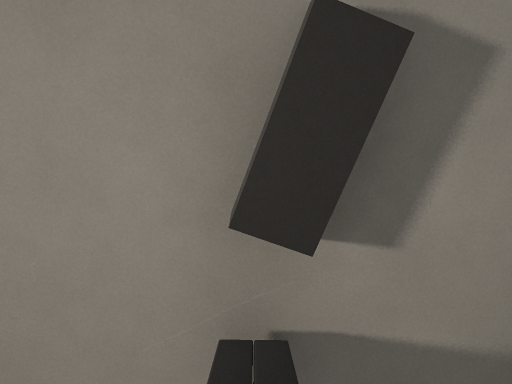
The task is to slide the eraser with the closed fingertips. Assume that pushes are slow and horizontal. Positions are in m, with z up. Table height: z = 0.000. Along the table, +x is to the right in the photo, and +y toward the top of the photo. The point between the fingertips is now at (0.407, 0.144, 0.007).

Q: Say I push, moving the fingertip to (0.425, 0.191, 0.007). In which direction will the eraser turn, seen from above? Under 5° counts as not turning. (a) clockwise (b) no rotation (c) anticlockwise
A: c

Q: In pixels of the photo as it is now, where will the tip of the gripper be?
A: (322, 216)
